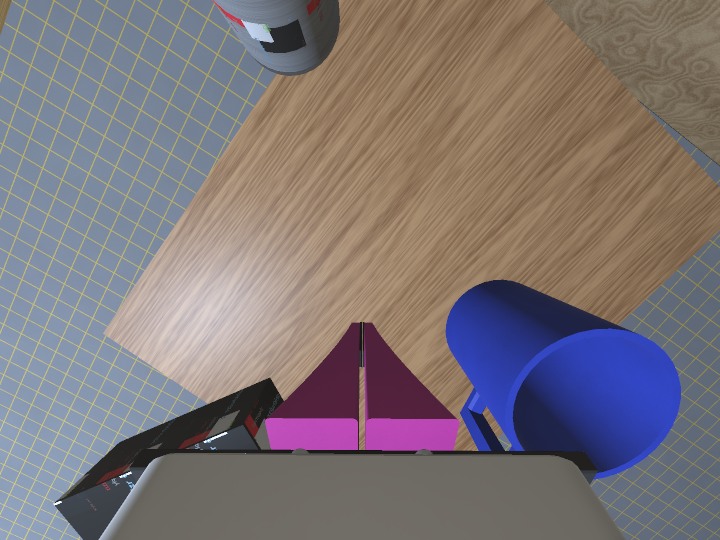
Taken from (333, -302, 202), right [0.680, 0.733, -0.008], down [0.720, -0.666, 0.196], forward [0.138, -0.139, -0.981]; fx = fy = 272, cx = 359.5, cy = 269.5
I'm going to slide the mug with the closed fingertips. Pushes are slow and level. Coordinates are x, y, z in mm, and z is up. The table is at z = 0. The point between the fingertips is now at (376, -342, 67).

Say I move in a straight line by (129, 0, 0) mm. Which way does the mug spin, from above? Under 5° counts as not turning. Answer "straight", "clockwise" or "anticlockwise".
anticlockwise

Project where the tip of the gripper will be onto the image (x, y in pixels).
(509, 479)

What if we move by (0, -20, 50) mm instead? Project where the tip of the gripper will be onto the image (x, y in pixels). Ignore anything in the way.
(319, 423)

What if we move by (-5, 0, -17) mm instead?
(356, 311)

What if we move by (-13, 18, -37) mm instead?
(368, 274)

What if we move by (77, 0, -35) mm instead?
(438, 385)

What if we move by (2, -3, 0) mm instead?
(360, 335)

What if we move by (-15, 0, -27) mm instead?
(345, 294)

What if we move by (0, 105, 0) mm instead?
(525, 187)
